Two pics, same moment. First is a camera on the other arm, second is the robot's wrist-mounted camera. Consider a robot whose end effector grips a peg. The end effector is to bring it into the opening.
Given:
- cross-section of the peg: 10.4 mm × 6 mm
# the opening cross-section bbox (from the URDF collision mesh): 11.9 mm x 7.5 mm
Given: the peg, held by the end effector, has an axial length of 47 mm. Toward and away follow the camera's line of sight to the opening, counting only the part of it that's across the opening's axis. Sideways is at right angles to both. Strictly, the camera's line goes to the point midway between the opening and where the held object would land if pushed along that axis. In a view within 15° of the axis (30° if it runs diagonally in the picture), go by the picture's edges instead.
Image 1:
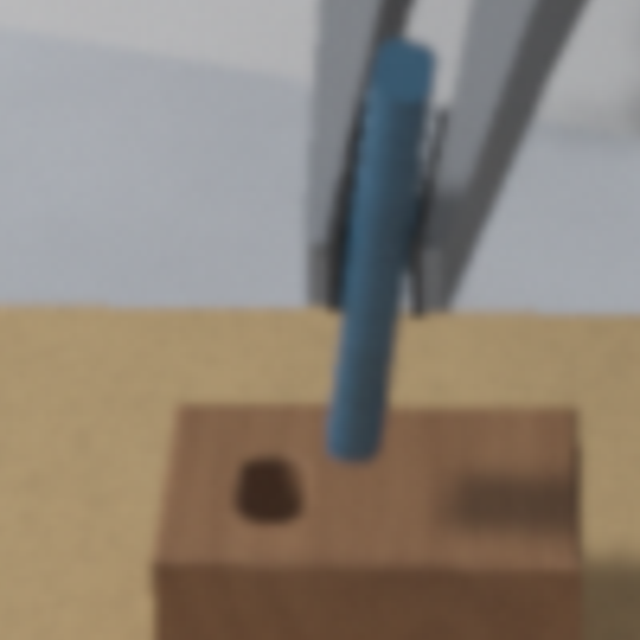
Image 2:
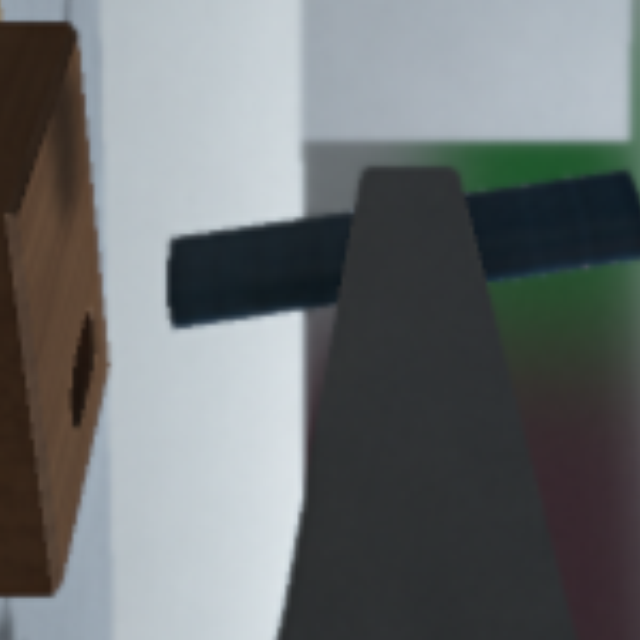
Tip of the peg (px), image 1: (356, 431)
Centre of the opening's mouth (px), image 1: (272, 488)
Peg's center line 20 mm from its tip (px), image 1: (375, 285)
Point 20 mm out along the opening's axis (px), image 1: (267, 336)
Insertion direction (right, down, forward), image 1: [-0.01, 0.84, 0.54]
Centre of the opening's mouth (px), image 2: (83, 365)
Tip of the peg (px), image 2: (172, 282)
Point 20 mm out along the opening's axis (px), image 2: (282, 365)
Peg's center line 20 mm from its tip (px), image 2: (372, 252)
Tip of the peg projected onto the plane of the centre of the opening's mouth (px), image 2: (80, 282)
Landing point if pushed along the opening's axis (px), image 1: (357, 500)
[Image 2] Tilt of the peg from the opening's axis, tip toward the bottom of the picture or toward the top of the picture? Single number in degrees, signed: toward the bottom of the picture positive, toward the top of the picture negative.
8
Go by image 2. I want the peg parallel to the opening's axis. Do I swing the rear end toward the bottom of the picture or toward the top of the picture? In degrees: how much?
Down, 8 degrees
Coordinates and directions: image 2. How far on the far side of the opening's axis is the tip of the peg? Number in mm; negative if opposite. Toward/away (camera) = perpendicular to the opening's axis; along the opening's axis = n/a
-5.1
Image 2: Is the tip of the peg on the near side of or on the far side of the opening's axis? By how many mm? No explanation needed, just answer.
Near side, 5.1 mm
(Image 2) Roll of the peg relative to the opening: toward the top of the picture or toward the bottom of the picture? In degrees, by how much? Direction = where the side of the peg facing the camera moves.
Up, 5 degrees
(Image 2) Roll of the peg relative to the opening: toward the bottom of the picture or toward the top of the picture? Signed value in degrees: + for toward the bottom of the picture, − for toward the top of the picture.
-5
